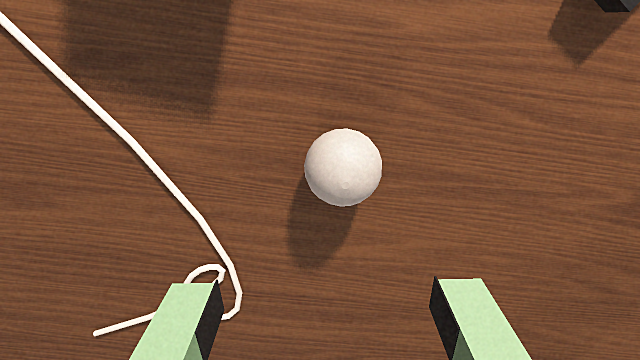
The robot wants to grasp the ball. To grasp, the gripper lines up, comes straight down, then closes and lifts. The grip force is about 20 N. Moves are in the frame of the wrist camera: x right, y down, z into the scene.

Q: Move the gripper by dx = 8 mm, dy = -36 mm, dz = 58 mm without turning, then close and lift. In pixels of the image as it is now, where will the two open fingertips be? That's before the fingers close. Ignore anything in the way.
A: [272, 181] and [405, 178]

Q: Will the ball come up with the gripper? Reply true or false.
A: true

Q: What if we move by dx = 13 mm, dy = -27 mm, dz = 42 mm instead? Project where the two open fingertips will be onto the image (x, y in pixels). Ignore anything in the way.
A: [279, 200] and [427, 197]

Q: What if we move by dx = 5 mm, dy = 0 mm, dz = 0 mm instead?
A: [236, 295] and [446, 292]

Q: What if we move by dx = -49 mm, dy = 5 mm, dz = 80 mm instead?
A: [179, 253] and [295, 251]

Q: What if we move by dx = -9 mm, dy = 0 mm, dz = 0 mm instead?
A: [193, 294] and [403, 291]

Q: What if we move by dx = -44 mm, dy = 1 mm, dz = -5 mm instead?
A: [69, 304] and [289, 301]

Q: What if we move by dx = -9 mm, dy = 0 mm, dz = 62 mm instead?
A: [241, 250] and [370, 248]
